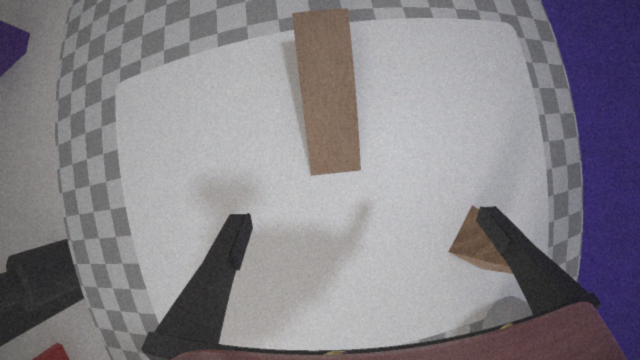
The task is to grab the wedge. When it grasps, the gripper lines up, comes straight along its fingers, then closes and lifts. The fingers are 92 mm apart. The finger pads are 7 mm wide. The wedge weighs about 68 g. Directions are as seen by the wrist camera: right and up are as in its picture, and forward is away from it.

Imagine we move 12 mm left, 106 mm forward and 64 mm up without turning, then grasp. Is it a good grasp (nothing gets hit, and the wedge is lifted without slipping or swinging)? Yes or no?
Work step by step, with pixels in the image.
Open fingertips: (271, 117) and (388, 116)
Their height above the table: 7 mm
Way in: clear.
The fingers overlap it by 12 mm from their tips.
Width at the pads: 40 mm
Once gripped, the pads press on it about 5° from head-on.
Weight: about 68 g
Center of mass: (325, 75)
The pads can hold that.
Answer: Yes
